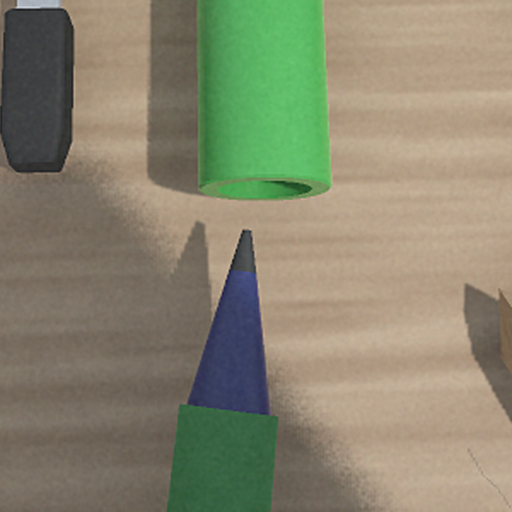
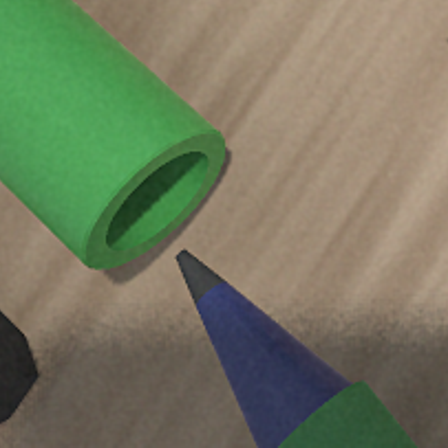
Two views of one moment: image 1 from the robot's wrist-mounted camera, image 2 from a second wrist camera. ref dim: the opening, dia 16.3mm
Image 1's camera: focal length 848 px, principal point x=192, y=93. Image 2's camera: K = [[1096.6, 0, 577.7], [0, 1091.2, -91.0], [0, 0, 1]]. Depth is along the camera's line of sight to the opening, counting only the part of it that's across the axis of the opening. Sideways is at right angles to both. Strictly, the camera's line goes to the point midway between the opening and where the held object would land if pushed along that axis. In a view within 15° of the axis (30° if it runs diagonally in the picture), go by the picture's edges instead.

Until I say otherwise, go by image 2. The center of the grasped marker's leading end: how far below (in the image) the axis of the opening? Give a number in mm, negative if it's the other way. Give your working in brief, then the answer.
Leading end at x=180, y=253, opening at x=159, y=200
Gap along the axis ≈ 7.0 mm
Pushed straight in, it lands at x=145, y=220
Its miss has a component of 23.4 px toward the bottom of the picture
Scale that way ≈ 8.27 px/mm
Offset = 23.4 / 8.27 = 2.8 mm
So: 2.8
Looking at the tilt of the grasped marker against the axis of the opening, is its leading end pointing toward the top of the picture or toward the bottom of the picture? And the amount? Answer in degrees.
up, 8°
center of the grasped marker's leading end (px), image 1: x=246, y=230
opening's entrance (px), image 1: x=264, y=189
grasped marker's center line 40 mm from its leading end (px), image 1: x=221, y=487
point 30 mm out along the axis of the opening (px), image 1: x=269, y=373
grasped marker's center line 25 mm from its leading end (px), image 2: x=295, y=404
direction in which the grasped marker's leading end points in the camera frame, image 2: [-0.69, -0.64, 0.34]
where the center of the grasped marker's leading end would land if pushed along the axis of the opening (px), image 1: x=246, y=189
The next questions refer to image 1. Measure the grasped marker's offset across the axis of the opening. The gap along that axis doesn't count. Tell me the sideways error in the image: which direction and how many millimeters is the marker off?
Left, 3.2 mm
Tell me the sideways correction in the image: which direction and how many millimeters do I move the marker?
Right, 3.2 mm
